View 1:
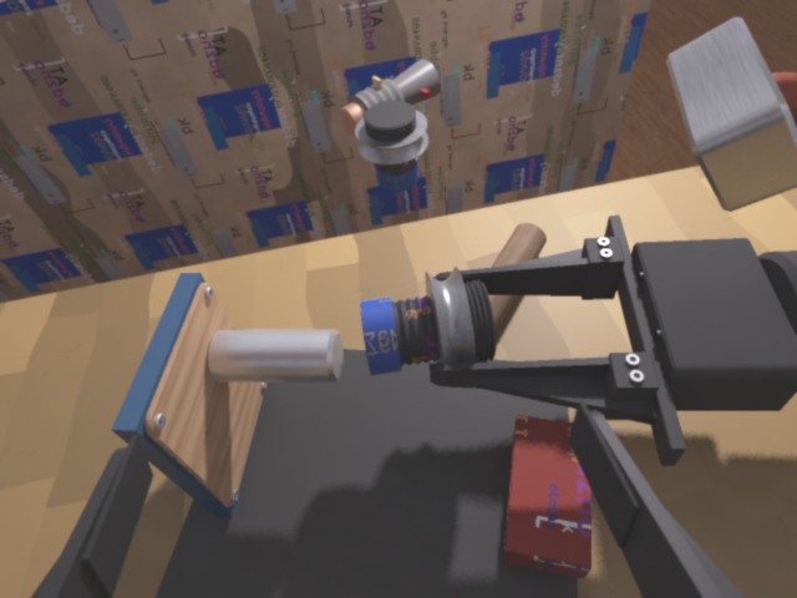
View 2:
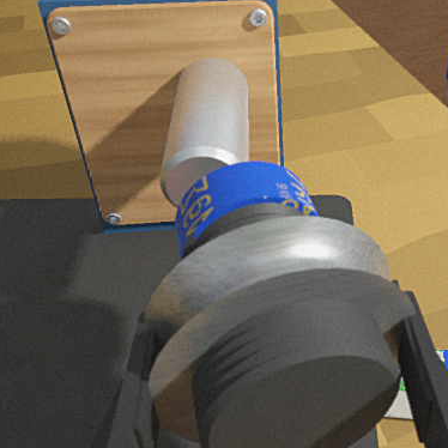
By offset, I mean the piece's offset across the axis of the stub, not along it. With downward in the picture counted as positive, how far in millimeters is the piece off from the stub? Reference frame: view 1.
-8.6 mm
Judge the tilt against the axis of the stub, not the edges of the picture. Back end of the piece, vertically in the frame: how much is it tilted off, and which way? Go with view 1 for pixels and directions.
9°, up
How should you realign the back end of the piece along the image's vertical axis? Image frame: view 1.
Tilt it down
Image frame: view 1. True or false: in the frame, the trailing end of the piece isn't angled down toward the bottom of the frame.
True
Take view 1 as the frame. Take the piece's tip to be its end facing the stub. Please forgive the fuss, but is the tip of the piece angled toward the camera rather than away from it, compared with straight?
Yes
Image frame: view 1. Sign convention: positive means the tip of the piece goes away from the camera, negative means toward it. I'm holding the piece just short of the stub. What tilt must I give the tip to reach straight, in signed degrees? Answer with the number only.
7
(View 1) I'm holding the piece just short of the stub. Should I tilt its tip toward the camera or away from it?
Away from the camera.
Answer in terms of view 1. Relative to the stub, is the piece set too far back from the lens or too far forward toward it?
Too far back from the lens, 7.5 mm.
